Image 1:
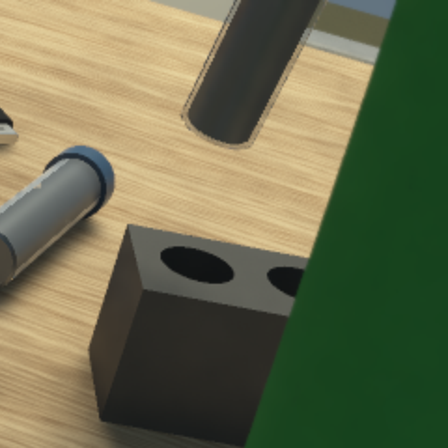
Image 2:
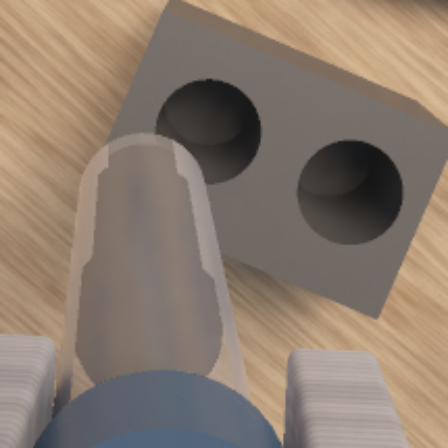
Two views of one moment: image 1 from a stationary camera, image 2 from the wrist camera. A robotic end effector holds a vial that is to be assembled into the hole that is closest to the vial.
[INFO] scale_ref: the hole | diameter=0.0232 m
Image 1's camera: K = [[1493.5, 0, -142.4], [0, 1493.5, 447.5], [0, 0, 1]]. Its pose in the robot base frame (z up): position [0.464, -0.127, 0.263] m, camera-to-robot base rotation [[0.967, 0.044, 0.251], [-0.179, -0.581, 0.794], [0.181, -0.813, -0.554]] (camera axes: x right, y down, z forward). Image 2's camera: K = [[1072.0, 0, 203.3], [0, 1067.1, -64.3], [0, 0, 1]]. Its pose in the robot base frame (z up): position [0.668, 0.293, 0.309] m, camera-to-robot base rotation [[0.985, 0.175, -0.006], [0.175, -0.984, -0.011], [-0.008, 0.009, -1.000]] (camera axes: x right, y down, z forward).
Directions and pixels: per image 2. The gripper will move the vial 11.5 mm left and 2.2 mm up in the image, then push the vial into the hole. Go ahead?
No. That move goes the wrong way. Tilt the vial's tail end 5° left and 6° up in the image, pivoting on its leading end. Shift the vial 11.5 mm right and 2.2 mm up in the image. Then push it straight in.
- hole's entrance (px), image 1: (197, 264)
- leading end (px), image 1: (215, 131)
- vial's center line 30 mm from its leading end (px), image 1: (263, 34)
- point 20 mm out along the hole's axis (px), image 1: (217, 205)
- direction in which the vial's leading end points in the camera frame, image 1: [-0.29, 0.75, 0.60]
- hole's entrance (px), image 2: (208, 131)
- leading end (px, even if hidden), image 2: (142, 192)
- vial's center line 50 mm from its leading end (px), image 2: (148, 327)
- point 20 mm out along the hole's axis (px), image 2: (208, 150)
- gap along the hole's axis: 44.4 mm
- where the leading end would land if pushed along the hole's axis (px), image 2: (155, 141)
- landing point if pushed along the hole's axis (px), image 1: (169, 268)
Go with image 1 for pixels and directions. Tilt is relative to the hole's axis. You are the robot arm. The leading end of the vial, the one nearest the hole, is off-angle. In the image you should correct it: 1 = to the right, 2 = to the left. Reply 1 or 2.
1
